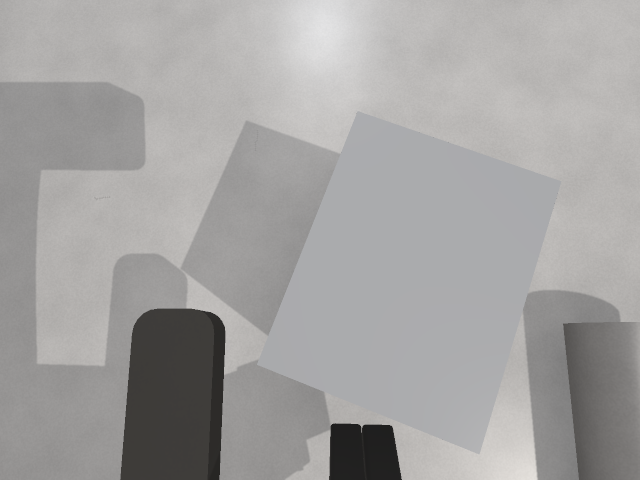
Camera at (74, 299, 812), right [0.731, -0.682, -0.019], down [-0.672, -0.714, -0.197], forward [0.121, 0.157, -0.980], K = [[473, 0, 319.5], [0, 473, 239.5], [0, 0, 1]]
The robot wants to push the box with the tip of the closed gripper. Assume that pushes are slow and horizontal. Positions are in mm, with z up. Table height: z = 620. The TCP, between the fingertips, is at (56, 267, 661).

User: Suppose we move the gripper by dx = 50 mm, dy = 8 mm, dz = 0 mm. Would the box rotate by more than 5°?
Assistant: Yes
